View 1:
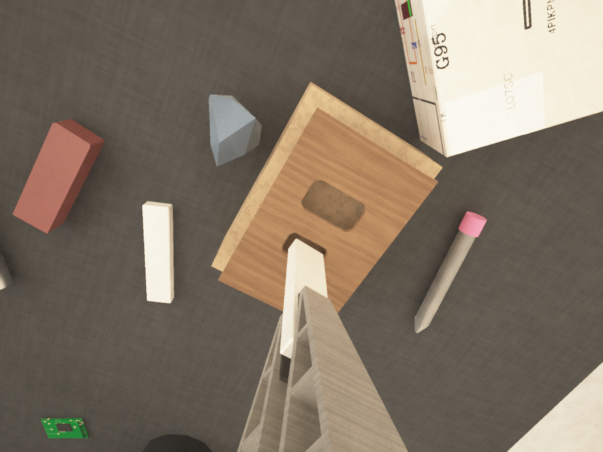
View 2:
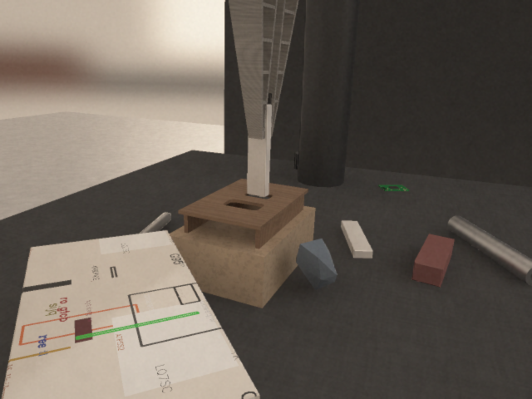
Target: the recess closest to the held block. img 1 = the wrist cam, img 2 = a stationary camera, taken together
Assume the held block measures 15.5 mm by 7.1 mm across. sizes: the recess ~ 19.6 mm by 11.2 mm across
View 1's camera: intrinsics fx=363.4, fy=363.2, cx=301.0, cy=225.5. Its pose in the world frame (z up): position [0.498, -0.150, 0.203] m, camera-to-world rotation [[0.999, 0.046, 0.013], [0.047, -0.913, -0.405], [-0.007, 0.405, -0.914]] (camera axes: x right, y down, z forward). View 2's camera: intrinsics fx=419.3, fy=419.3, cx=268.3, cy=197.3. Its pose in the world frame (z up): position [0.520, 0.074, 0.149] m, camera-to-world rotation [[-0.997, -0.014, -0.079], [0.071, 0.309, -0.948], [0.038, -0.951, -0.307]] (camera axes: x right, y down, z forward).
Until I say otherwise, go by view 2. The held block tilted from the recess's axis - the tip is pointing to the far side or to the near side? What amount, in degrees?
0 deg
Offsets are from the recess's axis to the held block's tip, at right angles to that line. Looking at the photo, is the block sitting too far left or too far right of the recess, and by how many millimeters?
Too far left, 0.7 mm
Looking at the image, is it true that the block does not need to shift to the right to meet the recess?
No
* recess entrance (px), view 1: (304, 250)
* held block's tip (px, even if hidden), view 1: (305, 251)
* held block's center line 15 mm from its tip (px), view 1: (306, 268)
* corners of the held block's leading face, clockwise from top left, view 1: (296, 239), (321, 254), (314, 263), (289, 248)
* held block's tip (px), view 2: (257, 194)
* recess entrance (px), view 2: (258, 195)
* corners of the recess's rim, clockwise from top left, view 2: (243, 195), (250, 191), (273, 195), (267, 199)
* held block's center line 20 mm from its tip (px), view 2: (258, 169)
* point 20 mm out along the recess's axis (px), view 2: (259, 169)
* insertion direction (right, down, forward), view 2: [-0.04, 0.95, 0.31]
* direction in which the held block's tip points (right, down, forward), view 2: [-0.04, 0.95, 0.31]
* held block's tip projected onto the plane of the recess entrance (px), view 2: (257, 194)
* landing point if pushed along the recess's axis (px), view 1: (305, 251)
